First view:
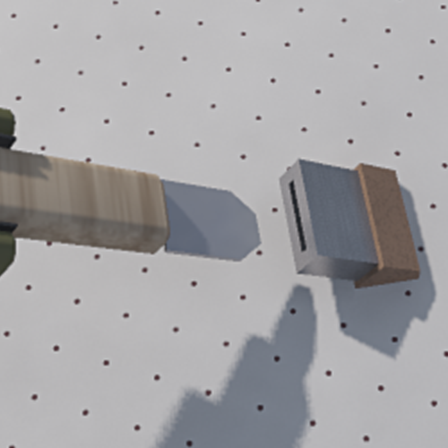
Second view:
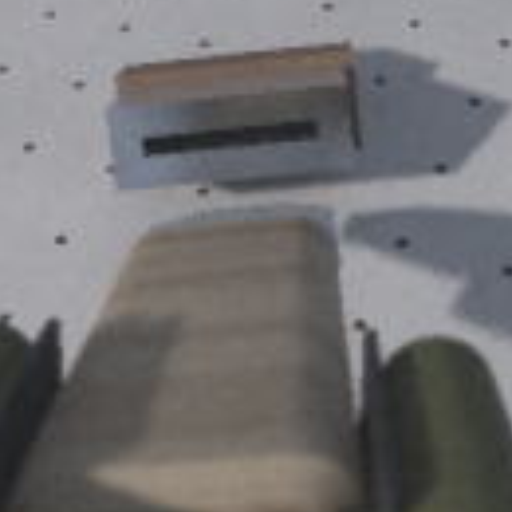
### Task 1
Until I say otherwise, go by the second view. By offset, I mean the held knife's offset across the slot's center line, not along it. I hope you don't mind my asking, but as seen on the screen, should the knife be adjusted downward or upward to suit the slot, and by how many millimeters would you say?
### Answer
Upward, 8.0 mm
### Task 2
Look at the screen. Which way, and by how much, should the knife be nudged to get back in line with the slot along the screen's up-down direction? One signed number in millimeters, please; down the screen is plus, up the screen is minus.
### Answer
-8.0 mm
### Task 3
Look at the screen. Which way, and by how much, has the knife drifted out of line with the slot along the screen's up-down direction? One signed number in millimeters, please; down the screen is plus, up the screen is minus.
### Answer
+8.0 mm
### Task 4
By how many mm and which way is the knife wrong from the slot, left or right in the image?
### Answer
2.5 mm right
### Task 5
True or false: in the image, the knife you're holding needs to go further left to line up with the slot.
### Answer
True
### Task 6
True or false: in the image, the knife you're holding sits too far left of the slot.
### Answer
False
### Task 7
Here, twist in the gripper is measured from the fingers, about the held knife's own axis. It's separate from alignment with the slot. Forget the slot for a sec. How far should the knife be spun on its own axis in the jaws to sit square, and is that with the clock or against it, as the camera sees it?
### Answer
8 degrees with the clock
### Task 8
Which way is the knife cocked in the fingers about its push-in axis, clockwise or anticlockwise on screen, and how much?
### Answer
anticlockwise, 8°
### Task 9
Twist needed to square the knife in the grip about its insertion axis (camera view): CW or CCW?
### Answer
CW
